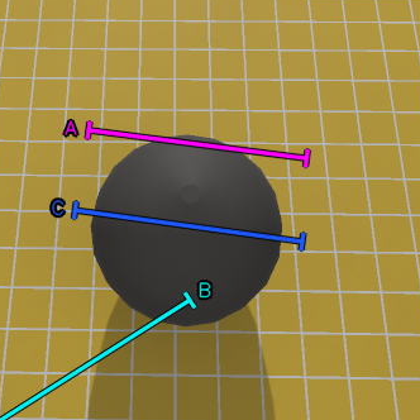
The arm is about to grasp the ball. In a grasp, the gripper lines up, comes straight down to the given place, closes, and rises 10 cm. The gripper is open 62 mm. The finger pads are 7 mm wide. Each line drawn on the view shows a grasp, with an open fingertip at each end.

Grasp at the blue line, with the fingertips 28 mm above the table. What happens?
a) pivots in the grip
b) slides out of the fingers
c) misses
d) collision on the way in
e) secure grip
e
